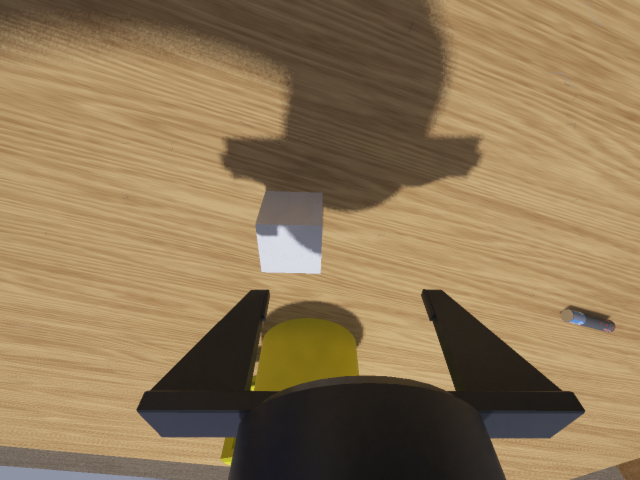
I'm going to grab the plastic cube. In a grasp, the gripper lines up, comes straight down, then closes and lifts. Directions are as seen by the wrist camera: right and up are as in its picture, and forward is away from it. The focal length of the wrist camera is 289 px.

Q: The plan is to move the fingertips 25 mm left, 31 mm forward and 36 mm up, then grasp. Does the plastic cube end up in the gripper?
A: Yes.

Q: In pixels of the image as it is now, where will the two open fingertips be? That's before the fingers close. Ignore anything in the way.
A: [235, 217] and [356, 216]
